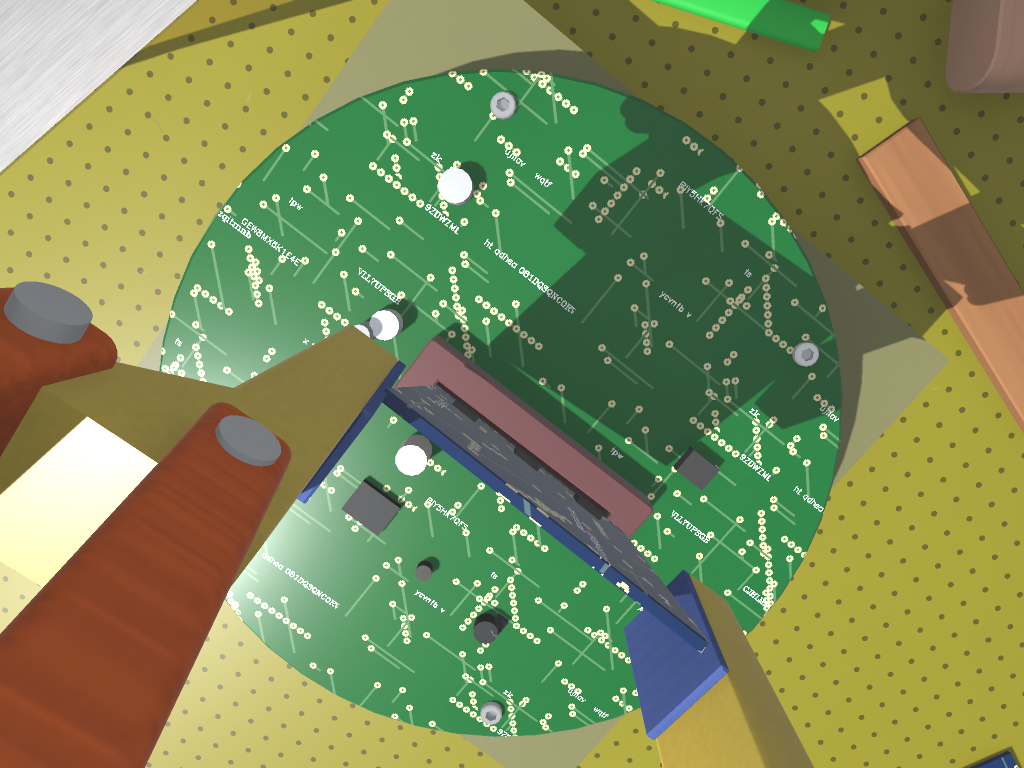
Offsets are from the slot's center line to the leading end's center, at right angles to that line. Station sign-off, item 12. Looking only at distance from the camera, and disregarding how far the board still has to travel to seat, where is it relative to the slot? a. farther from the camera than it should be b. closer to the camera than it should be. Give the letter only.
b

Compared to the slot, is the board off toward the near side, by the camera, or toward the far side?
Toward the near side, 1.3 mm.

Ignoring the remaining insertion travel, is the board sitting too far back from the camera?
No.

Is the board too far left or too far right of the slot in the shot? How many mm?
Right, 0.9 mm

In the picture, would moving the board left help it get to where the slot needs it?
Yes

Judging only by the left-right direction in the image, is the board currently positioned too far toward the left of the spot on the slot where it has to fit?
No

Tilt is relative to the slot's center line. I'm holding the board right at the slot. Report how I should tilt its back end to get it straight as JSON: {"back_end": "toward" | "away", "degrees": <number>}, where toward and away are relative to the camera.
{"back_end": "away", "degrees": 10}
